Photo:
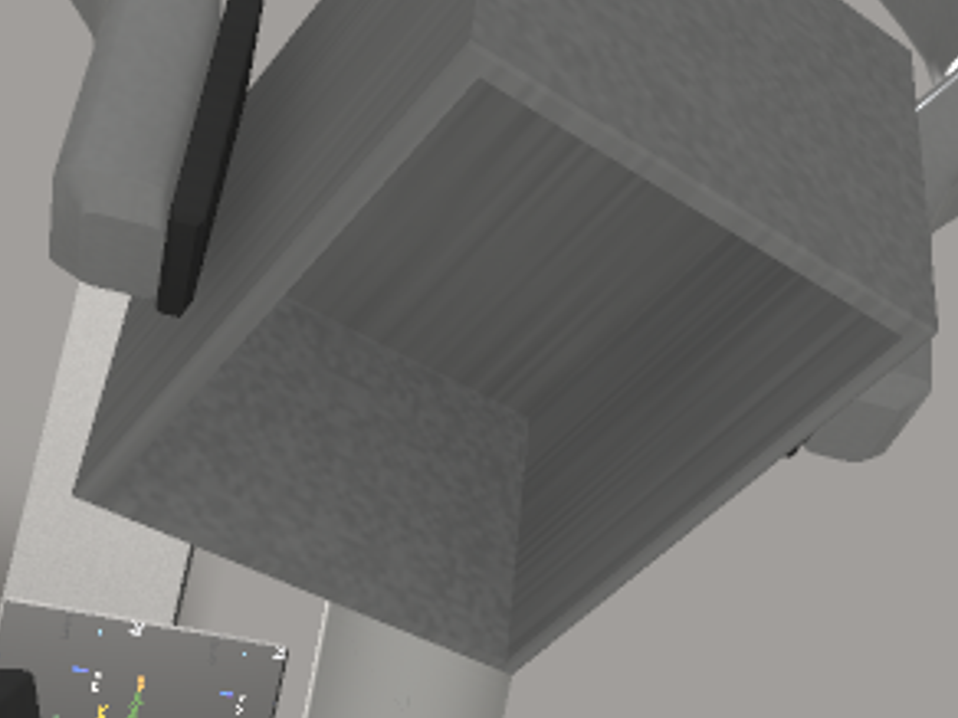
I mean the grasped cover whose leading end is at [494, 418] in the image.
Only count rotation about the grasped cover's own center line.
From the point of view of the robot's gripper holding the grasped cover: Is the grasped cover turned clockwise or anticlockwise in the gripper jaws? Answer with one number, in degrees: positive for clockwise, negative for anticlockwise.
-20
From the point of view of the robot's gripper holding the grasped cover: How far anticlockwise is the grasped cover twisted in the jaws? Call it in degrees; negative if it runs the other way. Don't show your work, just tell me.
+20
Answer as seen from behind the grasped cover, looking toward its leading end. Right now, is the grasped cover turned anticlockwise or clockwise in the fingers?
Anticlockwise
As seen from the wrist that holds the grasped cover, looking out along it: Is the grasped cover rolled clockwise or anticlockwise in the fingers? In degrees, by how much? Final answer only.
Anticlockwise, 20 degrees
